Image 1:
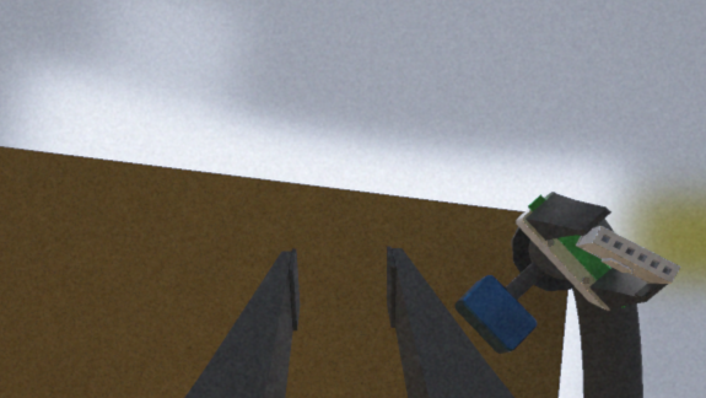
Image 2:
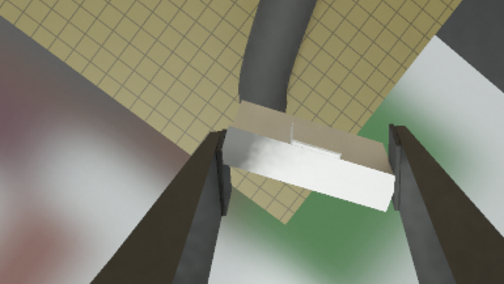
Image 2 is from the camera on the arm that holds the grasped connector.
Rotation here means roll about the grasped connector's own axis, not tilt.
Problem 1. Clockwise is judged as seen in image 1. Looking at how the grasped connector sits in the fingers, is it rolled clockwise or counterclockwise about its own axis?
Counterclockwise
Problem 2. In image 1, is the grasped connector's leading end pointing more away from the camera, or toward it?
Toward
